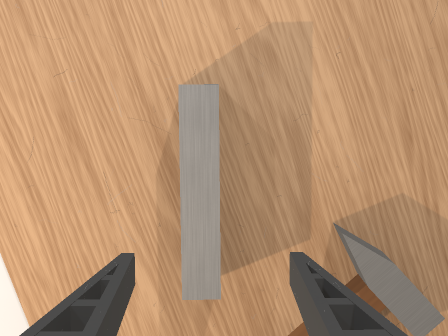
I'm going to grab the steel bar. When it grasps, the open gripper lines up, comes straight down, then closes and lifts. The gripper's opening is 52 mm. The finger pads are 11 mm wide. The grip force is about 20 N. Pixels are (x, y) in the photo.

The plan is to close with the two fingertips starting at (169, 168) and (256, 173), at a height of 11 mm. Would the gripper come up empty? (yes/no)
no
